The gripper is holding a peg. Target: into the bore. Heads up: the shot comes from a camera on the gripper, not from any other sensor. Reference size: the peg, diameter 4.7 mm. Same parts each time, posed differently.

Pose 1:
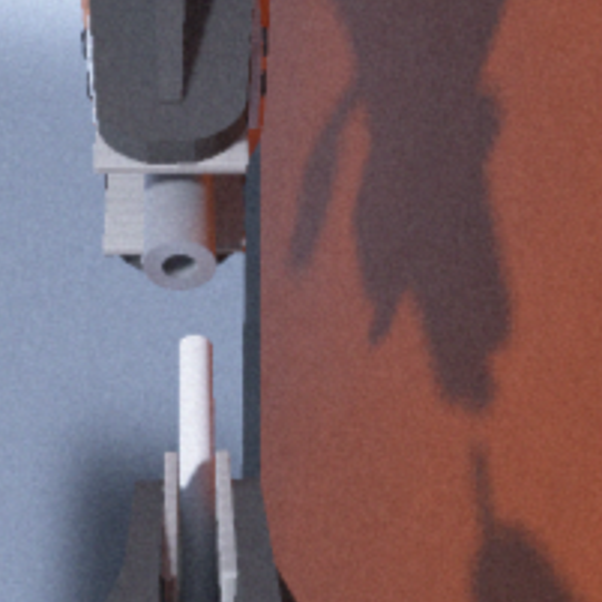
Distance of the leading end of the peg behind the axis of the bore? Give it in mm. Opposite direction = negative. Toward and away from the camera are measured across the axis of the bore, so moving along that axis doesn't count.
10

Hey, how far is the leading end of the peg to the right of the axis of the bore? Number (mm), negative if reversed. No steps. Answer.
2

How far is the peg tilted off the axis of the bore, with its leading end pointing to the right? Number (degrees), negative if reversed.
0
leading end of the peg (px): [195, 343]

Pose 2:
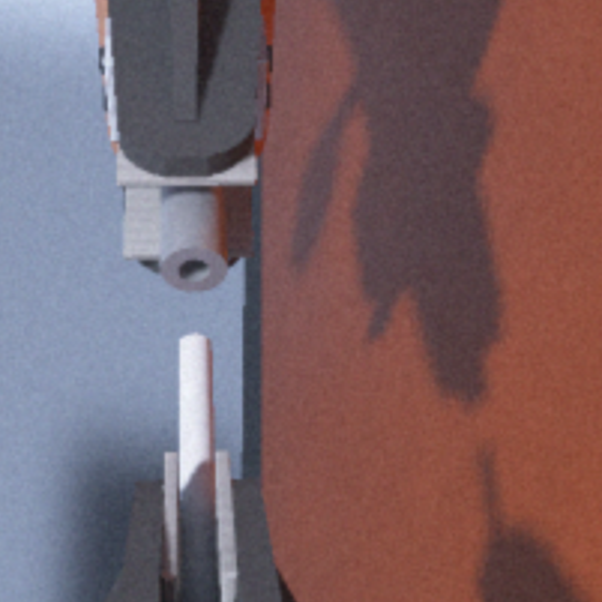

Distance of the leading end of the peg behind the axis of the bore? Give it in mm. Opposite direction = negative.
0

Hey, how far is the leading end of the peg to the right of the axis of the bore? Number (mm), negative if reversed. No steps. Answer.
0

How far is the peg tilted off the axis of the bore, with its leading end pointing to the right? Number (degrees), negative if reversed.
0
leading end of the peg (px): [195, 342]
